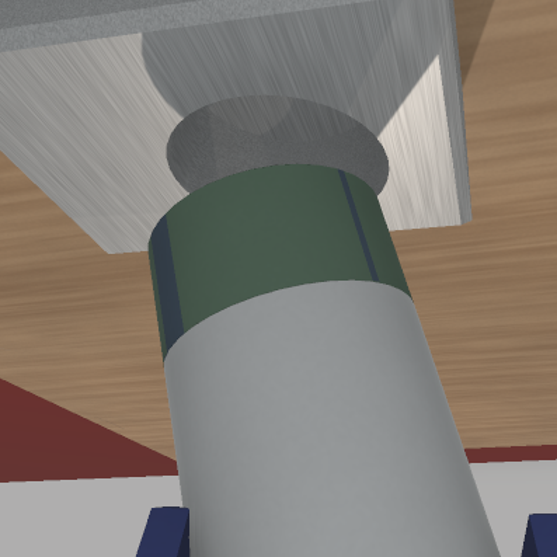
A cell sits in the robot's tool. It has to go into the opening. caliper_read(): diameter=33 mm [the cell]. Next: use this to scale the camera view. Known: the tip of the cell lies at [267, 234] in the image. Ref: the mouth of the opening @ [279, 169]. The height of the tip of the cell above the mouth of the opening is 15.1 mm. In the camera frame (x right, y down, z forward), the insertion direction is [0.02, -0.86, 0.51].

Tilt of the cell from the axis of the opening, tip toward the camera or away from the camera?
away
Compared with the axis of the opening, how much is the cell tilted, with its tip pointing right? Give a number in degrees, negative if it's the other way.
-16
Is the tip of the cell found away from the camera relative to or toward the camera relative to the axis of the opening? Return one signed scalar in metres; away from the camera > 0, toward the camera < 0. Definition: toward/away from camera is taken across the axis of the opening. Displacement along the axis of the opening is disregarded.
-0.005
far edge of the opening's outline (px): [273, 224]
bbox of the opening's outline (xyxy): [166, 95, 389, 225]
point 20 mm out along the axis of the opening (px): [268, 281]
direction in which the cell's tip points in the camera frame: [-0.27, -0.83, 0.49]
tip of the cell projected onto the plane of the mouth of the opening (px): [276, 149]
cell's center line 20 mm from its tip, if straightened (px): [254, 369]
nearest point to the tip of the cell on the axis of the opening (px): [271, 252]
